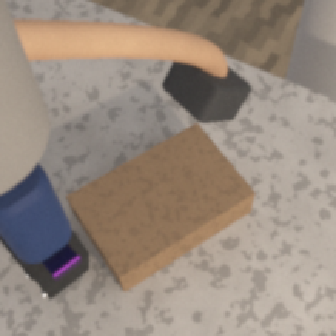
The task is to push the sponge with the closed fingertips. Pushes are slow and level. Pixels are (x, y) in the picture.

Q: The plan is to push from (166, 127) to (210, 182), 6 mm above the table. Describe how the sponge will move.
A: It slides, and turns clockwise by about 30° (seen from above).
